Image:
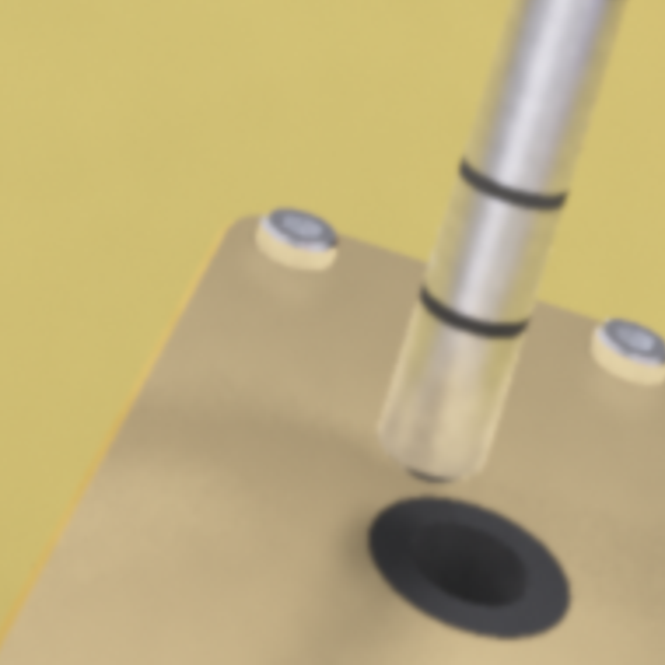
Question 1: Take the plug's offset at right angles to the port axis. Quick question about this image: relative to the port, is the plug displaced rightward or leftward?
It's displaced leftward.
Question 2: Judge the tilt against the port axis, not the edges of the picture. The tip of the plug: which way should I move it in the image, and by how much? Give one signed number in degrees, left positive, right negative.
2°
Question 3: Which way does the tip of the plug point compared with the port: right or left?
Right
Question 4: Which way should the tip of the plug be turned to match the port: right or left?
Left
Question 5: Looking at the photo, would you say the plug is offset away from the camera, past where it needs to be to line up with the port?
Yes
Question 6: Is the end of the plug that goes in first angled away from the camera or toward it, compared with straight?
toward
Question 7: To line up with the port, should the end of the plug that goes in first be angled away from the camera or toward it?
away
